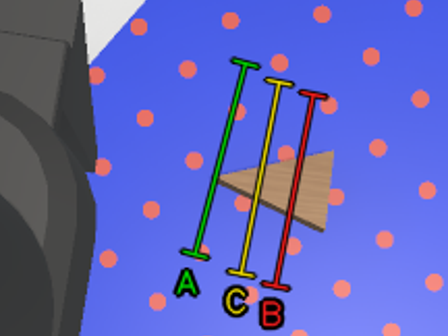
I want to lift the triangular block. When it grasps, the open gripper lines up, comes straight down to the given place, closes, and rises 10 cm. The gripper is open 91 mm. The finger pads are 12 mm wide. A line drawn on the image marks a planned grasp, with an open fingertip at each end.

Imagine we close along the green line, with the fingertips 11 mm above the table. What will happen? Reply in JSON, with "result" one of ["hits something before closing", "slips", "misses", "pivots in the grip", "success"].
{"result": "success"}
